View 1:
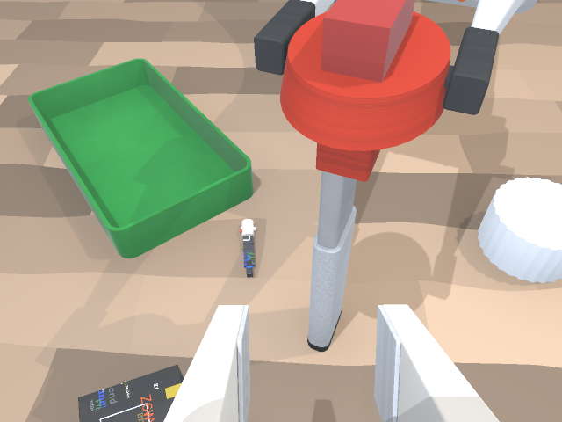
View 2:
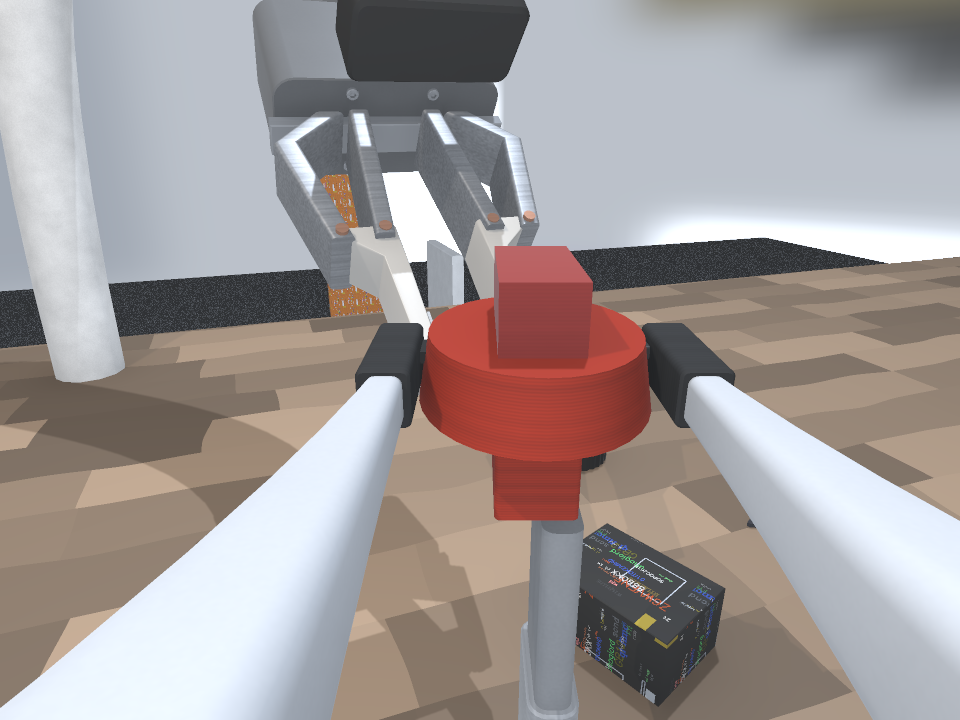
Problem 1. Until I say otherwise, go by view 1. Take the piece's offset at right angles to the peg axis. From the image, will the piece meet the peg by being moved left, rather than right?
Yes

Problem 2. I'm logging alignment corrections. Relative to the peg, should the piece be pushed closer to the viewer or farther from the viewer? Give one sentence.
It should be pushed farther from the viewer.
